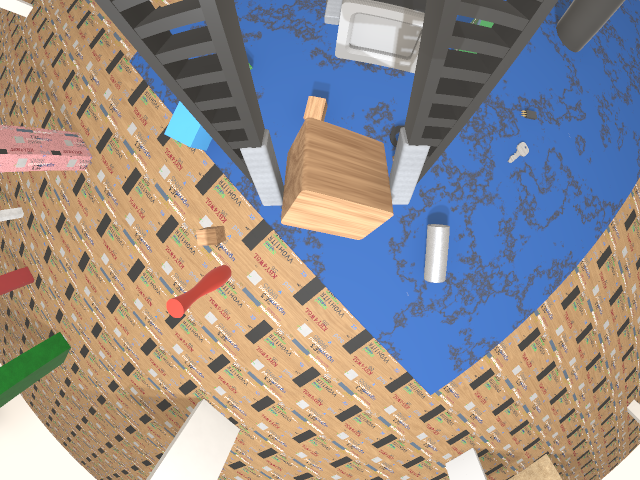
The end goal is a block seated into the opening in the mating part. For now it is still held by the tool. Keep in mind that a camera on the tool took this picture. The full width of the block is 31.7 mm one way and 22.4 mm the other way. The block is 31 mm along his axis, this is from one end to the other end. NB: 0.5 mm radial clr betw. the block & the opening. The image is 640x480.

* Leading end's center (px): (335, 148)
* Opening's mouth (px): (384, 39)
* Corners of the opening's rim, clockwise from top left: (355, 15), (424, 30), (410, 63), (348, 50)
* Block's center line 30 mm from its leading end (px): (335, 216)
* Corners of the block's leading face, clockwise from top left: (307, 115), (385, 143), (356, 175), (286, 155)
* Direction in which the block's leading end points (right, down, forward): [0.02, -0.91, 0.42]
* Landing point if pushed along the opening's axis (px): (348, 42)
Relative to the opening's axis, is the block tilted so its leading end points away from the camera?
Yes
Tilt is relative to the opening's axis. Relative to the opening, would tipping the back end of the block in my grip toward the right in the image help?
No
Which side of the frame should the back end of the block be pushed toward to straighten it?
Left
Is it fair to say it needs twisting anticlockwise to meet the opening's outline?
Yes
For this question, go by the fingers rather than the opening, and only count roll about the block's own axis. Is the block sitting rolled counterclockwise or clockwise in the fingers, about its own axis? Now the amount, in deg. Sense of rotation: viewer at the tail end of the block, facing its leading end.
Clockwise, 26 degrees
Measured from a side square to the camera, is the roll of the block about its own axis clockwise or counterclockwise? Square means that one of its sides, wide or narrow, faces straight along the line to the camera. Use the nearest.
Clockwise
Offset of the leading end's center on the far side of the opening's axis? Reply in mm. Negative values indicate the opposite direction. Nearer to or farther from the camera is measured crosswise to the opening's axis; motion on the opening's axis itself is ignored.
4.2
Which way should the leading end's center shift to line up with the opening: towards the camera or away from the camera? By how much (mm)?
Towards, 4.2 mm
